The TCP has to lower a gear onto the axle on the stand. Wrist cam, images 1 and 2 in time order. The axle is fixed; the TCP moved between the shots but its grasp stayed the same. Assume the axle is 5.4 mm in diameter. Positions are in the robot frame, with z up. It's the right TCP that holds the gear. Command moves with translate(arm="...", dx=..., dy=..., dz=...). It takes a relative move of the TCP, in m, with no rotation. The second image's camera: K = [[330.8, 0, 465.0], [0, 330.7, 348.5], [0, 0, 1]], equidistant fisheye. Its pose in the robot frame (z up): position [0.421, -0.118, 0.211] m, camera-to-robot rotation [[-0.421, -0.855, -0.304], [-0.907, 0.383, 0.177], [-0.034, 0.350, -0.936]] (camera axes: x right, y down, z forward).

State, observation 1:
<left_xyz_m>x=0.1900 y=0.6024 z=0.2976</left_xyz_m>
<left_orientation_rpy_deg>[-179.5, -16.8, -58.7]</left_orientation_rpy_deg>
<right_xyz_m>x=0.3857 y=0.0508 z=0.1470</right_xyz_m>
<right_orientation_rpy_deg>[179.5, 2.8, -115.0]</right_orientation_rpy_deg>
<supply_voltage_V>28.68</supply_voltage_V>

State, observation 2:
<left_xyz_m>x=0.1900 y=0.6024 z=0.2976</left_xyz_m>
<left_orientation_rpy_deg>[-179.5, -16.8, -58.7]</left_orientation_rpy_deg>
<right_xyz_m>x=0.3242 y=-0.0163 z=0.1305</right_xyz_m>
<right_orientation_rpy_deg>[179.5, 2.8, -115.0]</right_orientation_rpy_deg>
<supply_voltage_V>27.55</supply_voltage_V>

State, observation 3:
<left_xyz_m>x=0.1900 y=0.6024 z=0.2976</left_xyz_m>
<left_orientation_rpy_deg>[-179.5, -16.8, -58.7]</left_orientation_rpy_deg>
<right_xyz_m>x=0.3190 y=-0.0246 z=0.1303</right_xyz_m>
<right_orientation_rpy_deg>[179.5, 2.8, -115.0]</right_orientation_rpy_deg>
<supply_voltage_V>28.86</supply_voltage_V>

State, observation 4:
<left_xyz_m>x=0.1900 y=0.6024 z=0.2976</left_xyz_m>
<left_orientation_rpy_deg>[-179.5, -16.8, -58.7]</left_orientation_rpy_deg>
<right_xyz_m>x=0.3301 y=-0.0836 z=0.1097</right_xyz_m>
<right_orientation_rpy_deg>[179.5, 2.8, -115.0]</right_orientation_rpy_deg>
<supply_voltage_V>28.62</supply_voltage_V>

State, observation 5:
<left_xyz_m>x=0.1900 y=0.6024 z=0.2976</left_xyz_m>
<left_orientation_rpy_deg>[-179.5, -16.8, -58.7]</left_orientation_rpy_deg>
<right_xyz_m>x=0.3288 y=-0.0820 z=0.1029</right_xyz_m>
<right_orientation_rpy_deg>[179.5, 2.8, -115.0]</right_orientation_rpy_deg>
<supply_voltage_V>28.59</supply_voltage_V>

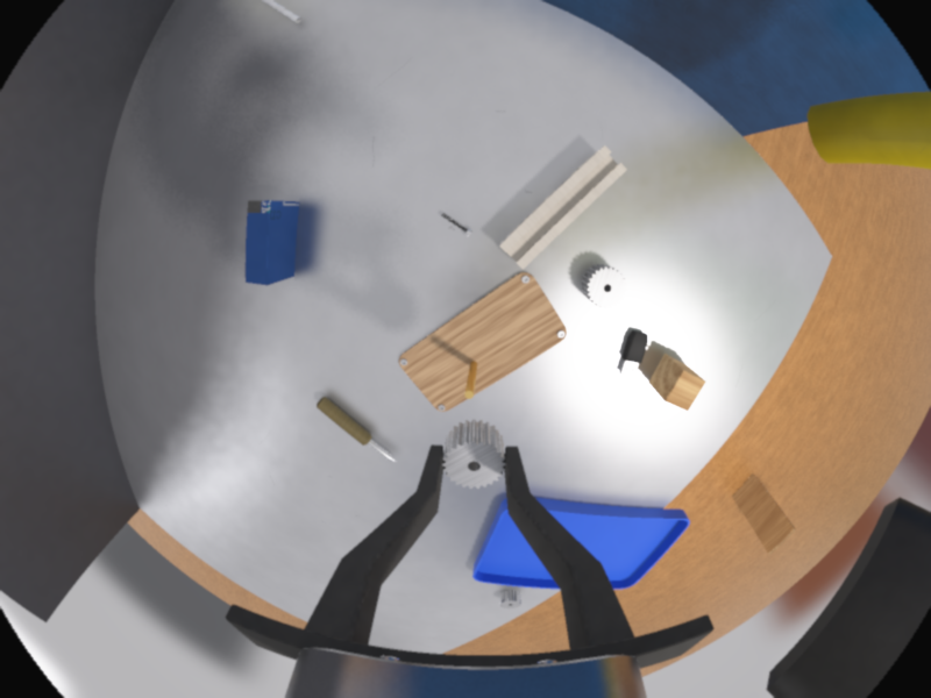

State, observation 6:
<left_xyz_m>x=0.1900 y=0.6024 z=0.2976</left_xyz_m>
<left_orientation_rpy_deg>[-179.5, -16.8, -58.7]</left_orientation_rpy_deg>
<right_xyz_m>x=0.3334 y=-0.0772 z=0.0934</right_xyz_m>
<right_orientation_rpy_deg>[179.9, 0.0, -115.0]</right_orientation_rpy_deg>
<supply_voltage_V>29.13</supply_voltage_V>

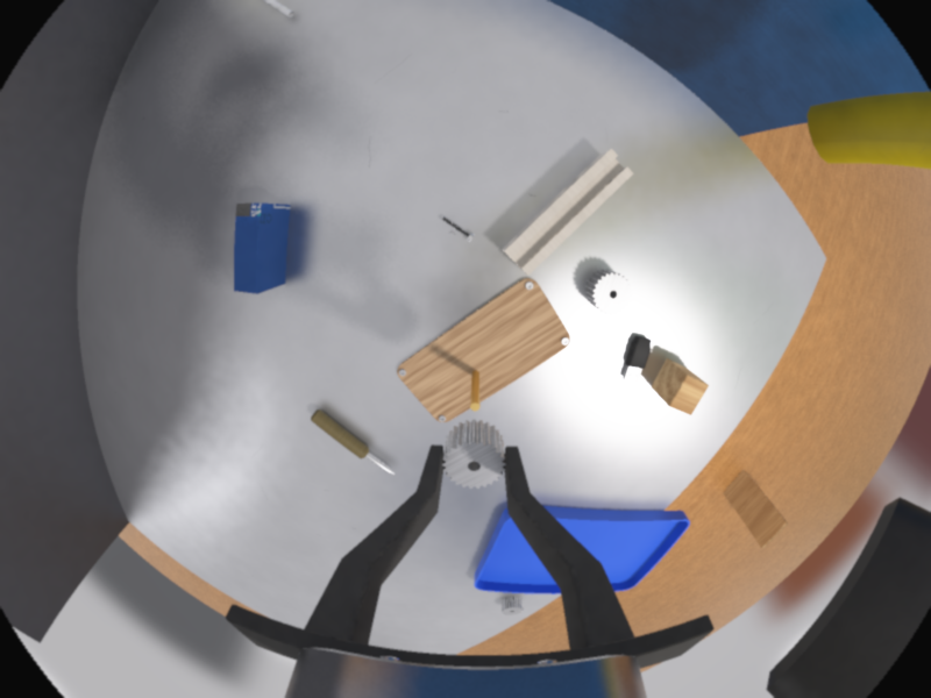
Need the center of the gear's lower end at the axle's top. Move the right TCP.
translate(arm="right", dx=0.0000, dy=0.0000, dz=-0.0344)
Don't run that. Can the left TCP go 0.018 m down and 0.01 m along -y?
translate(arm="left", dx=0.0000, dy=-0.0100, dz=-0.0180)
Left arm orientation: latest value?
[-179.5, -16.8, -58.7]
